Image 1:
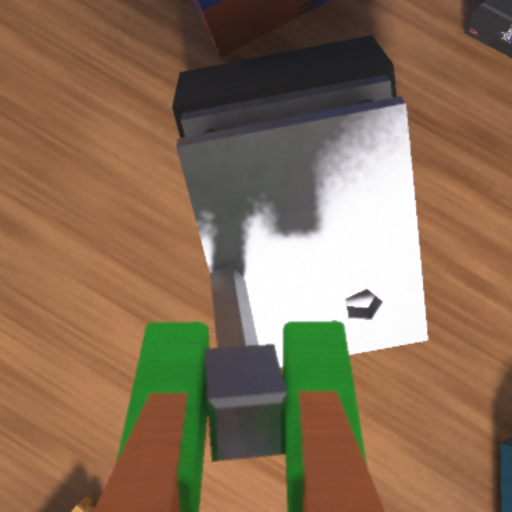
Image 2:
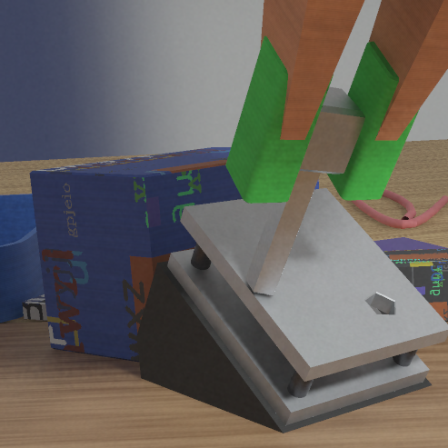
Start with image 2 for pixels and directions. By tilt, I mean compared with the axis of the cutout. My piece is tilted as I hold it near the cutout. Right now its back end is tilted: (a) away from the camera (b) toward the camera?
a

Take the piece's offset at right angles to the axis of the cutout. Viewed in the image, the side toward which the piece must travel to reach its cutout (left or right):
Right

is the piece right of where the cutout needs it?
no

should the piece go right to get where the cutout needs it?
yes

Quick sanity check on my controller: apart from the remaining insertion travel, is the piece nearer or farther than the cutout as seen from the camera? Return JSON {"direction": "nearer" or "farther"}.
{"direction": "nearer"}

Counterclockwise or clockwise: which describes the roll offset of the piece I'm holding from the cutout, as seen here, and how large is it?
Clockwise, 10°.

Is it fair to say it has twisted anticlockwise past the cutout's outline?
No

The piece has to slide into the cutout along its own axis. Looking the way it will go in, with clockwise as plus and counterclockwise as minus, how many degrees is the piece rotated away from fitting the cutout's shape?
+10°
